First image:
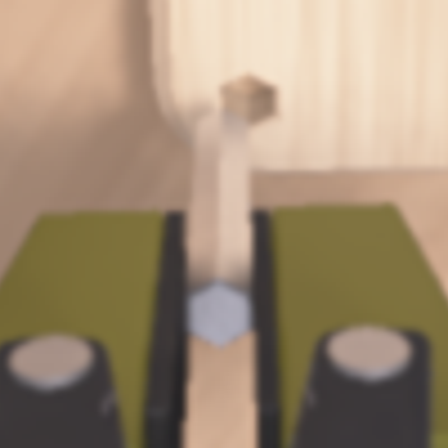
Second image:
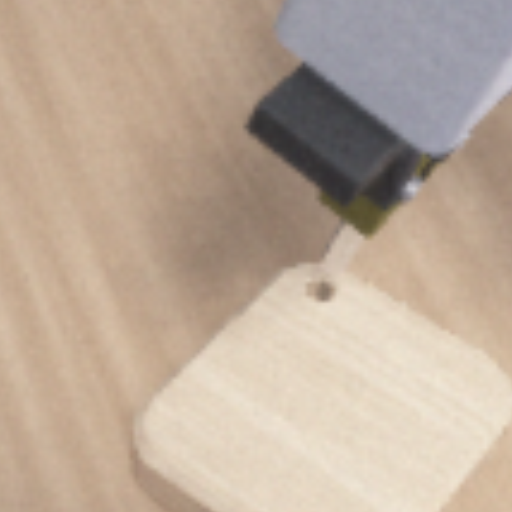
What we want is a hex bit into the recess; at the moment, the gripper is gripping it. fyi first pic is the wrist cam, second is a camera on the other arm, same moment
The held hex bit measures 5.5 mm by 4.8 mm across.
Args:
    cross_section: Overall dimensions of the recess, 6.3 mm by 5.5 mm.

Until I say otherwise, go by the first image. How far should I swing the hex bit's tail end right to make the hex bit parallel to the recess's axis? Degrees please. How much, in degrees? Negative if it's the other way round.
0

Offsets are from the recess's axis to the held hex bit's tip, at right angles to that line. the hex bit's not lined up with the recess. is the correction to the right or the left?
to the right

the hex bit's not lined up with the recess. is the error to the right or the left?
to the left

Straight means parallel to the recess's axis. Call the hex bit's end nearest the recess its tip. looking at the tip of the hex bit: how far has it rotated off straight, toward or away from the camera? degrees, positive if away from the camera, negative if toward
+13°

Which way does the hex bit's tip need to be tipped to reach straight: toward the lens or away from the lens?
Toward the lens, by 13°.

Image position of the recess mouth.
(248, 104)

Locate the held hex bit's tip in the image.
(222, 133)

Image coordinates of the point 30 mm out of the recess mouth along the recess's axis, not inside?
(249, 315)

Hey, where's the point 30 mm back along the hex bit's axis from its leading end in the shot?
(219, 279)

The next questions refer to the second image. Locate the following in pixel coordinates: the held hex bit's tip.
(330, 265)

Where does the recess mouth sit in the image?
(319, 288)

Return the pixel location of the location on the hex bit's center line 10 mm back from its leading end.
(348, 236)

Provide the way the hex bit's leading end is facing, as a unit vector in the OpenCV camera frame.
[-0.24, 0.56, 0.80]

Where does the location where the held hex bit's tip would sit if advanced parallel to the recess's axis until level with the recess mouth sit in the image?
(327, 281)

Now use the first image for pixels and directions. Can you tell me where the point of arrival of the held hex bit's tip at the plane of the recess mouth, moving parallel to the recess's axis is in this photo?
(223, 104)
